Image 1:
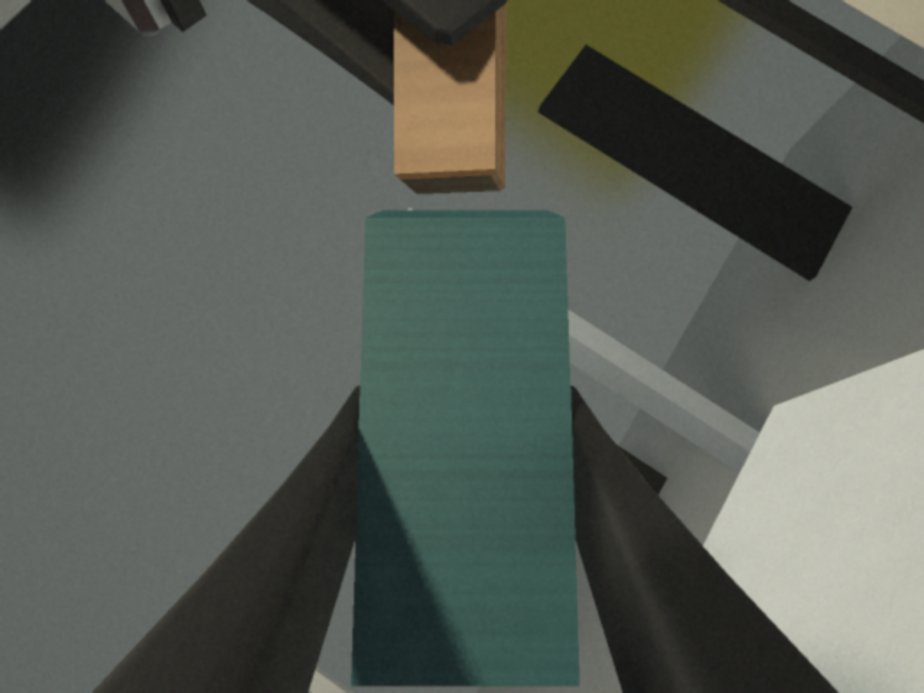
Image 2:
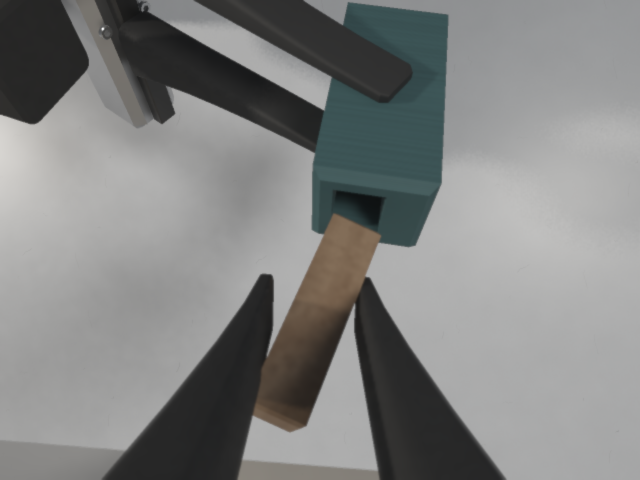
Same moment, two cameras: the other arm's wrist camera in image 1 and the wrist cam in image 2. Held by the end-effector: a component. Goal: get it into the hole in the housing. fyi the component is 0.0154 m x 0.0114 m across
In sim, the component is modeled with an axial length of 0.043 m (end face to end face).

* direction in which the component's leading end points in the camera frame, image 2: [0.37, -0.81, 0.45]
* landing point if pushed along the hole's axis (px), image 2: (353, 209)

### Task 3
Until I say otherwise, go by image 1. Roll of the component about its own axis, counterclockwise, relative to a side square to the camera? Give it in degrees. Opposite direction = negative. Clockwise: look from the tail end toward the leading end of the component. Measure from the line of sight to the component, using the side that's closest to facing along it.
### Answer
-12

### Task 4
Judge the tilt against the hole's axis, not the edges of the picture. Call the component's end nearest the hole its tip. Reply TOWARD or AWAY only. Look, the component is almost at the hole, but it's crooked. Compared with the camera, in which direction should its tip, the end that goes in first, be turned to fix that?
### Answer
TOWARD
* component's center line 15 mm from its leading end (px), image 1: (452, 88)

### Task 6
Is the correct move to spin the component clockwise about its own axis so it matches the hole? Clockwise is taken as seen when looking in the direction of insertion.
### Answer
no

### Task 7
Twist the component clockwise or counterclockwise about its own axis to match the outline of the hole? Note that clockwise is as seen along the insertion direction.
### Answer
counterclockwise
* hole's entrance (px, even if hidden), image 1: (461, 234)
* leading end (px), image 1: (451, 185)
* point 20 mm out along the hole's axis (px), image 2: (345, 287)
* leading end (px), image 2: (349, 237)
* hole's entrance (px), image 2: (356, 213)

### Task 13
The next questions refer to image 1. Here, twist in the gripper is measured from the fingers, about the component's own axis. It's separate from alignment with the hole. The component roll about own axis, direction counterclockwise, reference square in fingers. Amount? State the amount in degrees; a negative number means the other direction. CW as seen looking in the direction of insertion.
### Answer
-11
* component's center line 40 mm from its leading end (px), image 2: (278, 402)

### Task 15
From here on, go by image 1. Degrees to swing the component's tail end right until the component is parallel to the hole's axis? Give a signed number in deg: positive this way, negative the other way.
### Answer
0
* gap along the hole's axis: 8 mm
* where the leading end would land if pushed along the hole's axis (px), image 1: (451, 232)

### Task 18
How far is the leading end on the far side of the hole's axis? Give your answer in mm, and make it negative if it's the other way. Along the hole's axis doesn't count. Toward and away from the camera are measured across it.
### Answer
-1
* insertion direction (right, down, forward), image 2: [0.16, -0.86, 0.48]
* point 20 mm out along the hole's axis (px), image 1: (461, 117)

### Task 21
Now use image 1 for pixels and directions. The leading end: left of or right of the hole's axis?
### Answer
left

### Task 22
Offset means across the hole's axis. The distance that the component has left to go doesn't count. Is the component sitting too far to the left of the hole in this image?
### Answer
Yes
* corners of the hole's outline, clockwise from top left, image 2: (332, 189), (387, 197), (377, 234), (329, 227)
